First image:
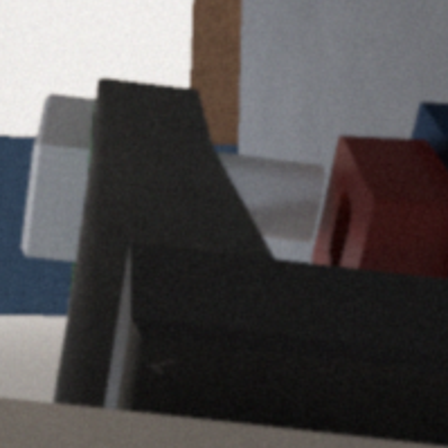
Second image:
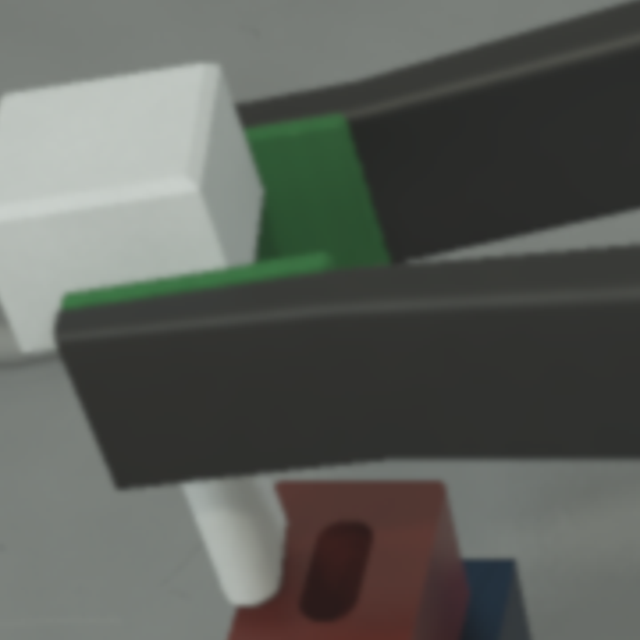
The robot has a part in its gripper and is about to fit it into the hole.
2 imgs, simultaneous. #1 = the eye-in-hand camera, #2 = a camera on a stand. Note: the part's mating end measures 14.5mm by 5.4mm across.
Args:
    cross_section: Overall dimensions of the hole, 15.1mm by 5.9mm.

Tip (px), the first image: (315, 203)
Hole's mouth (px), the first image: (340, 232)
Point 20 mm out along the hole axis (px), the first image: (222, 228)
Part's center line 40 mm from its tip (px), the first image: (88, 176)
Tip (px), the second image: (256, 556)
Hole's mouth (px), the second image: (336, 570)
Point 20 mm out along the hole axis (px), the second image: (297, 417)
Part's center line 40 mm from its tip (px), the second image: (128, 224)
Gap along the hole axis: 2 mm
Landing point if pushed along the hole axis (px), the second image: (260, 571)
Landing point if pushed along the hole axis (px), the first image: (326, 204)

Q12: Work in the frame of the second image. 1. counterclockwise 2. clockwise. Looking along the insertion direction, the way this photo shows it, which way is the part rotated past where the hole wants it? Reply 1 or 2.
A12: 1

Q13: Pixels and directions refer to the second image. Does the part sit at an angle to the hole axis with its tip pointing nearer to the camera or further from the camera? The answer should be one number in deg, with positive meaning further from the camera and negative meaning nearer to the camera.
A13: -4

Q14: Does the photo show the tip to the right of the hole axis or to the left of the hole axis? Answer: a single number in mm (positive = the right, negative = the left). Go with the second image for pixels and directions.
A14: -7

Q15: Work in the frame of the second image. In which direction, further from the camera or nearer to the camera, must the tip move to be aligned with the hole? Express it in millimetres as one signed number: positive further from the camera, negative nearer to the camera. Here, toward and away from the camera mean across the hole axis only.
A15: -3

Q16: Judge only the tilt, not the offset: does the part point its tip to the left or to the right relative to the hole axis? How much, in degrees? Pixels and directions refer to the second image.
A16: Right, 4°

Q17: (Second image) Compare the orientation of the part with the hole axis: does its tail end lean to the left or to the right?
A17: Left
